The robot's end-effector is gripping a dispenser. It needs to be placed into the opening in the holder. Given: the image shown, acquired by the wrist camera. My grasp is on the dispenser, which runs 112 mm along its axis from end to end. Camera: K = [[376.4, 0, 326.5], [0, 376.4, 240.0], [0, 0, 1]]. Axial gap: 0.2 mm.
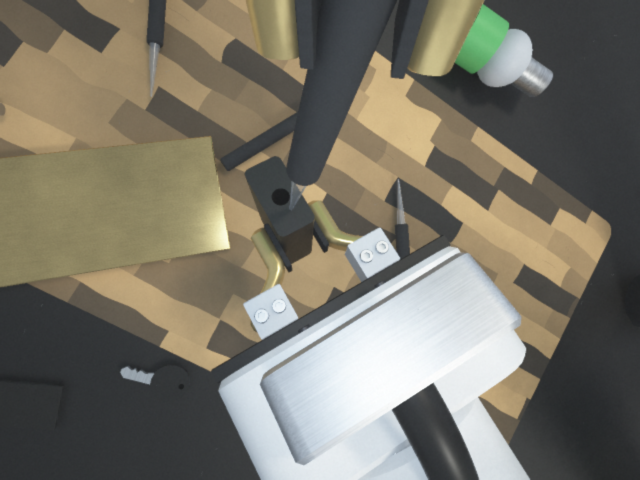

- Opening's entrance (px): (280, 196)
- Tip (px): (291, 208)
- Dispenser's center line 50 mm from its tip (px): (310, 149)
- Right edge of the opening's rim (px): (289, 195)
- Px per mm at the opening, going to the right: 2.5
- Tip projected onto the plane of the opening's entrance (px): (291, 209)

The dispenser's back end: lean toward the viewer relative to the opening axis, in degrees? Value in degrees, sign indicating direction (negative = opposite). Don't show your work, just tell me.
+1

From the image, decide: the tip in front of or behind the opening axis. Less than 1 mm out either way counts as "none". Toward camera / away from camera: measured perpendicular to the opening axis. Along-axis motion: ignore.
In front

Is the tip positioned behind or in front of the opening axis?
In front

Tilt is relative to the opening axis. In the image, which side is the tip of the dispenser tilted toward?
Left
